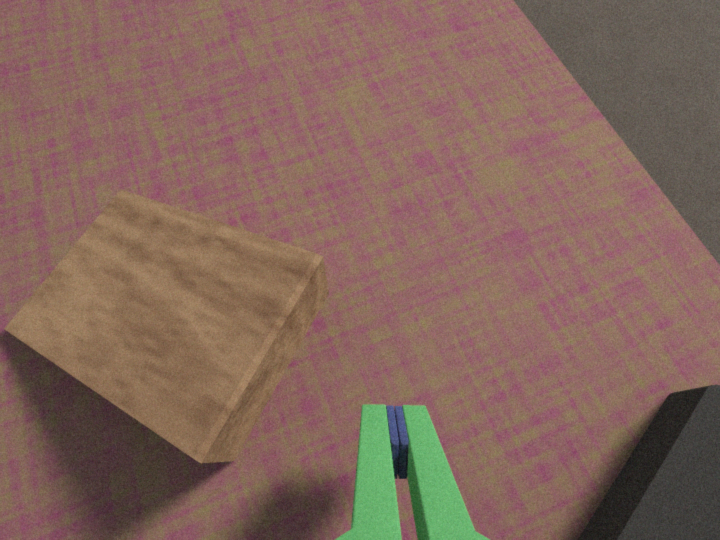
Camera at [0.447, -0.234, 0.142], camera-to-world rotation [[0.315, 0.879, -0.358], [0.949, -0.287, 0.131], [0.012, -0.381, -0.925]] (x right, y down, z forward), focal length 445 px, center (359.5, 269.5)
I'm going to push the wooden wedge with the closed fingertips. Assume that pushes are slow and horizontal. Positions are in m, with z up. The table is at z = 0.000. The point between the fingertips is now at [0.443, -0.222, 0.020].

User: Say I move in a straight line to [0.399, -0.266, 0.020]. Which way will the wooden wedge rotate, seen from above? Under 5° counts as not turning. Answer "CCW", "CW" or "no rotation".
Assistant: no rotation

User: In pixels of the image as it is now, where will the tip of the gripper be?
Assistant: [193, 319]

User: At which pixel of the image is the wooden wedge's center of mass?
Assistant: [192, 318]

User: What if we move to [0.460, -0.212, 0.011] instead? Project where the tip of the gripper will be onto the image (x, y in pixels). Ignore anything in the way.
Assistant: [447, 478]
